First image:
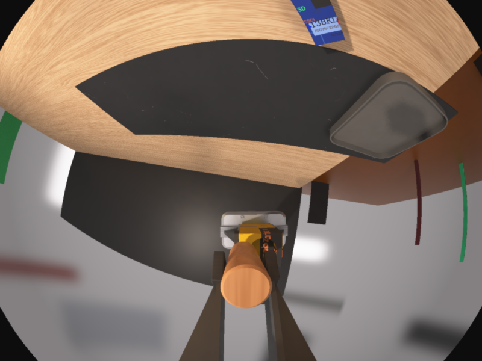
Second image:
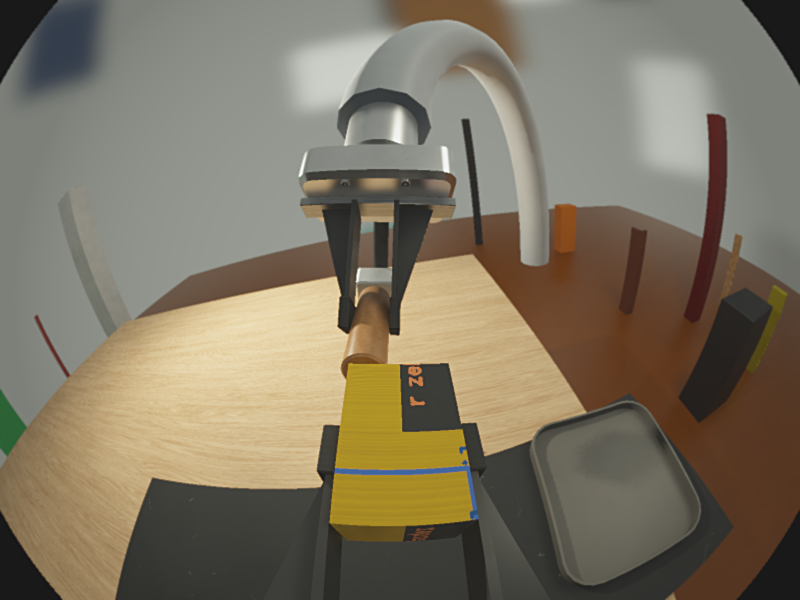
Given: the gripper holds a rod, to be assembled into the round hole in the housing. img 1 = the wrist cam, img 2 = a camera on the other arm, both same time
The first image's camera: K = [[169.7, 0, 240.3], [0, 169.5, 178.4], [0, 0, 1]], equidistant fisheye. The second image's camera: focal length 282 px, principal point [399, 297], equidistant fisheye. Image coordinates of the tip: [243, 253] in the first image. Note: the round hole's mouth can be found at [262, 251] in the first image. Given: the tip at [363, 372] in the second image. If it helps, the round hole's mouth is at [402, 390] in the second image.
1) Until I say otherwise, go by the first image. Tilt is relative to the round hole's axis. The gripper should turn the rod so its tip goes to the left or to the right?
So the tip goes to the right.

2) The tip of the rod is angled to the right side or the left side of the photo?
It is angled to the left side.

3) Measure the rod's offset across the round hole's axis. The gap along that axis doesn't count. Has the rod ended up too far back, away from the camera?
No

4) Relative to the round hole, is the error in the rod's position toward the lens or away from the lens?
Toward the lens

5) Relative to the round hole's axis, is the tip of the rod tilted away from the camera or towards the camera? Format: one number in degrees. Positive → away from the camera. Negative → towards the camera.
5

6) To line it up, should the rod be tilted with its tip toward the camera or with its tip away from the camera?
Tilt it 5° with its tip toward the camera.
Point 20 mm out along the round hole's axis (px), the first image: [265, 259]
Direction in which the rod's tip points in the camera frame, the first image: [-0.01, 0.23, 0.97]
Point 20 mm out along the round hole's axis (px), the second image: [400, 354]
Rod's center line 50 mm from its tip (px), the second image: [372, 312]
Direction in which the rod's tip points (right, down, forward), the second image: [0.00, 0.46, -0.89]
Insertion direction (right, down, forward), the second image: [0.03, 0.54, -0.84]
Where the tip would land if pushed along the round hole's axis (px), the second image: [361, 392]
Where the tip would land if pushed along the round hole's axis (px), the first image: [243, 250]

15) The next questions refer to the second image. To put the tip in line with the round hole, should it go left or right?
Right

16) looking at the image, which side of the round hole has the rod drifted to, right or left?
left

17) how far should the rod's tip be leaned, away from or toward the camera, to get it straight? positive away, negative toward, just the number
+5°

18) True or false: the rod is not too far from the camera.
False
